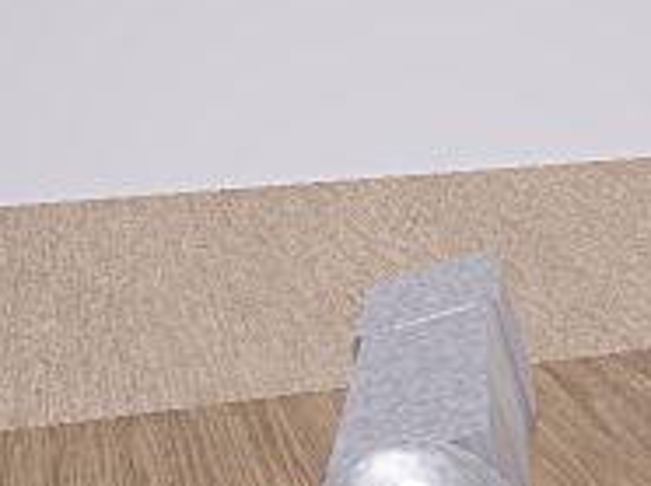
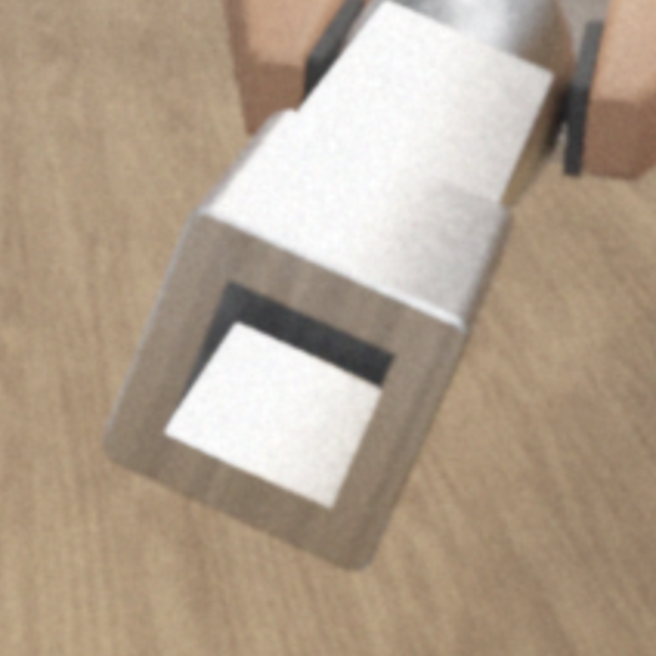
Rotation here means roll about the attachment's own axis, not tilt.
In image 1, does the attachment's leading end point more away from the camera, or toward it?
away
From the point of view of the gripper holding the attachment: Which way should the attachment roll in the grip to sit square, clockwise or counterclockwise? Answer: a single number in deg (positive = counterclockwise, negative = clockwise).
-17.5
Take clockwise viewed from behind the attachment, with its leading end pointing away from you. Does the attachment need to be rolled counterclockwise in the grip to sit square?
no
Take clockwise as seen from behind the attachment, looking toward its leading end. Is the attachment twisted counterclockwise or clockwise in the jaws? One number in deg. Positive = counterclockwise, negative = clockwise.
17.5
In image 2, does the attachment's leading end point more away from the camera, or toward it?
toward
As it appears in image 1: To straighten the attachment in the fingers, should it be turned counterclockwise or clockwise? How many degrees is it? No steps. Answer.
17.5° clockwise
